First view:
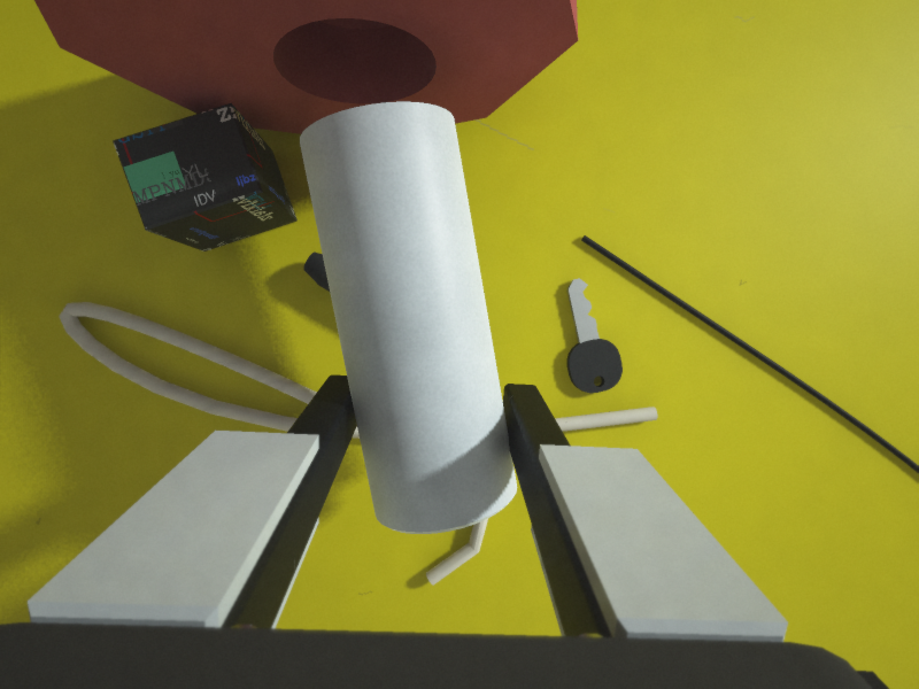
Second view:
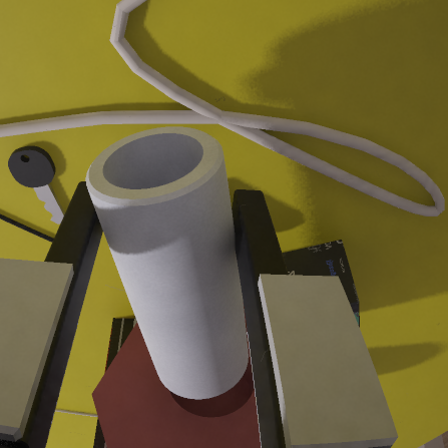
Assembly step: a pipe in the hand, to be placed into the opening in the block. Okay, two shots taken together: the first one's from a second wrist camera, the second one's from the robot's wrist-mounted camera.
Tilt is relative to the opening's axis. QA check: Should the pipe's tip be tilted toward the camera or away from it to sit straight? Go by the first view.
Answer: The tip should be tilted 3° away from the camera.
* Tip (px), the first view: (378, 133)
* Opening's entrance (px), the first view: (357, 67)
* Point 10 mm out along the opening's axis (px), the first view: (359, 107)
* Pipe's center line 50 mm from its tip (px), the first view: (414, 323)
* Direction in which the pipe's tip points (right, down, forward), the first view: [-0.17, -0.98, -0.10]
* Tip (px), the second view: (201, 358)
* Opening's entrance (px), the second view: (211, 376)
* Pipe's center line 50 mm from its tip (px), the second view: (183, 280)
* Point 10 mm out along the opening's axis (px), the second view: (212, 366)
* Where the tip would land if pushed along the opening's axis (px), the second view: (201, 376)
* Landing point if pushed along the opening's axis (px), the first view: (375, 68)
